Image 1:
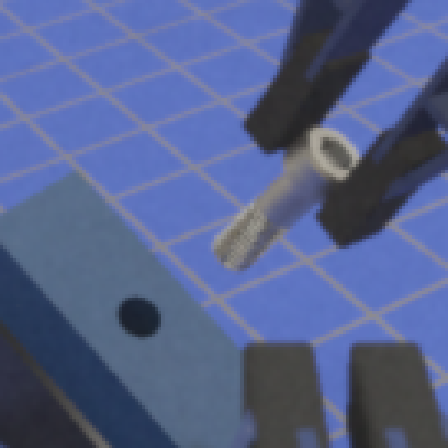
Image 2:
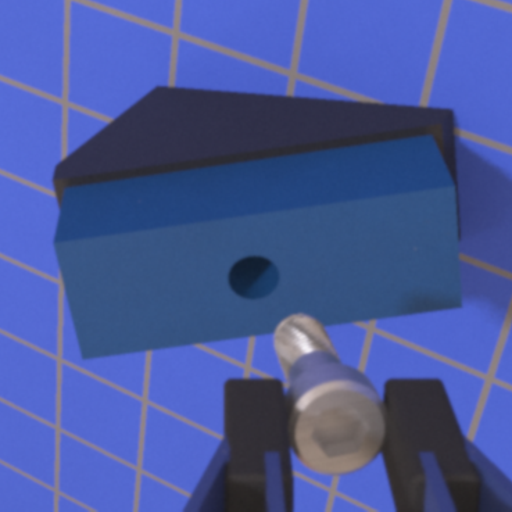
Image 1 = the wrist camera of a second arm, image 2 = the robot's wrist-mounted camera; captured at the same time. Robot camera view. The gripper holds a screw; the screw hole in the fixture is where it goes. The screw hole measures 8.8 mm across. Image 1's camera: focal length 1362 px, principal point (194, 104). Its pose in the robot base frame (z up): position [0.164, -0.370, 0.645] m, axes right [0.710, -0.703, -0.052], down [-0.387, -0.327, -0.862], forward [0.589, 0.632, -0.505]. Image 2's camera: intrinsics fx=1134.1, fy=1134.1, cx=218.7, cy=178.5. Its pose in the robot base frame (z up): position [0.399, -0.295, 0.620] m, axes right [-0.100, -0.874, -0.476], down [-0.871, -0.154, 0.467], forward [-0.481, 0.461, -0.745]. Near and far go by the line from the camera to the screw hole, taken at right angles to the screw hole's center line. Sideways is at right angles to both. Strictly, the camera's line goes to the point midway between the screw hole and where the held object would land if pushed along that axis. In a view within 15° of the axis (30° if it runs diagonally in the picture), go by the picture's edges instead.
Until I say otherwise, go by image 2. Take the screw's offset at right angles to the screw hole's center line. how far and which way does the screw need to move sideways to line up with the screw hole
6.0 mm left
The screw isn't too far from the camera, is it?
No, it isn't.
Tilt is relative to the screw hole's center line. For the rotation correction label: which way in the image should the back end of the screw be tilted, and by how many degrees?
Left, 5°
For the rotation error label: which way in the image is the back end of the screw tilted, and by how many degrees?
Right, 5°
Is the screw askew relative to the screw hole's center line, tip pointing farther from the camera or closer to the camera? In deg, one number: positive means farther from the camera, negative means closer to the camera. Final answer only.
+14
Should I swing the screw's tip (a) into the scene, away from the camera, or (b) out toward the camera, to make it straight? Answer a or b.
b
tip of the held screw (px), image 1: (230, 254)
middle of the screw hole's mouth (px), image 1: (139, 317)
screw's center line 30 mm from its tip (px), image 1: (333, 156)
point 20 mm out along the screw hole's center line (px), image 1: (173, 263)
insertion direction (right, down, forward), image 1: [-0.33, 0.59, 0.74]
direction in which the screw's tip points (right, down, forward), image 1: [-0.54, 0.60, 0.59]
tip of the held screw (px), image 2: (299, 338)
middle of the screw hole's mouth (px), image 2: (253, 277)
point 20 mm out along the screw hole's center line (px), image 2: (260, 347)
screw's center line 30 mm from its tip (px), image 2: (338, 428)
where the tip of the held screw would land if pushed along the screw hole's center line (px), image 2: (285, 244)
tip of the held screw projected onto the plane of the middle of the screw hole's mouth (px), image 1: (180, 326)
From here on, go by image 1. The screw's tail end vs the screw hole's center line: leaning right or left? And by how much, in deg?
right, 9 degrees
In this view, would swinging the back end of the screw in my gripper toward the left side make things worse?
No
